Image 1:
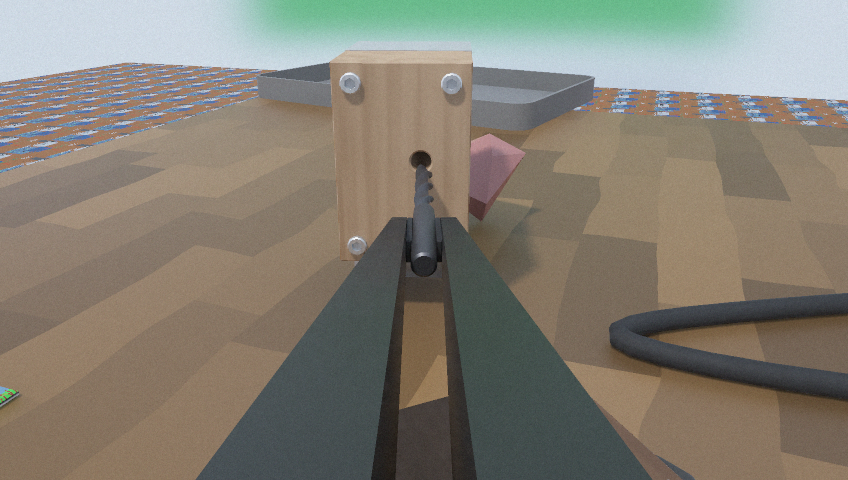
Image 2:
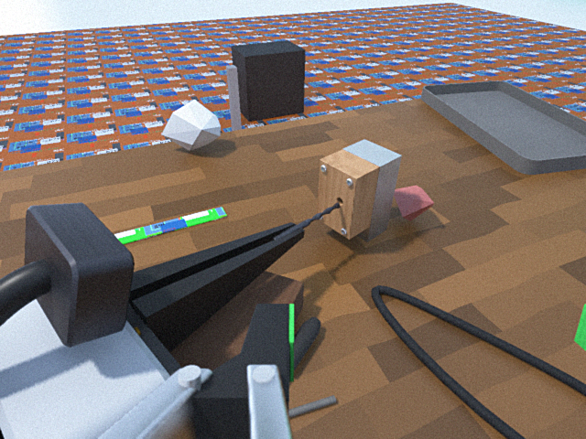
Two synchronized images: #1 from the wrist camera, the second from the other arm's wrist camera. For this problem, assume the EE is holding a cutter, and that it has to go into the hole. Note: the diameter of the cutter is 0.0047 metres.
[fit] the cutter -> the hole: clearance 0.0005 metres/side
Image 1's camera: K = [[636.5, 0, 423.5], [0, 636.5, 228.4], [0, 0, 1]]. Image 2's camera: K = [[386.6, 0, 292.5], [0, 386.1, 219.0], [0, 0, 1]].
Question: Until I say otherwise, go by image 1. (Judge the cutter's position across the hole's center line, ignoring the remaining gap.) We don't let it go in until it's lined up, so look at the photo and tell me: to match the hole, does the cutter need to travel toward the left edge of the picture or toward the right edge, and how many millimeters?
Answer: Toward the left edge, 1.3 mm
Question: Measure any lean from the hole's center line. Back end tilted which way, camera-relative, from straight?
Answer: Toward the camera.
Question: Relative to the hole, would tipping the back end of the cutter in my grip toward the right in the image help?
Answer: No
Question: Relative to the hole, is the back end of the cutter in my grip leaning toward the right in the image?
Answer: Yes
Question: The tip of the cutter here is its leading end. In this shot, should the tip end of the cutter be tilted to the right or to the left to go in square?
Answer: It should be tilted to the right.
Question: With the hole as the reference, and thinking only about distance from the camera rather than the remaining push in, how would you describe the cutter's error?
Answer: Further from the camera than the target
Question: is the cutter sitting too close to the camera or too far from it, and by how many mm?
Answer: too far from the camera, 2.1 mm
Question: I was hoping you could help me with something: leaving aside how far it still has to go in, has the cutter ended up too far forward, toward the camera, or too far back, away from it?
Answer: back
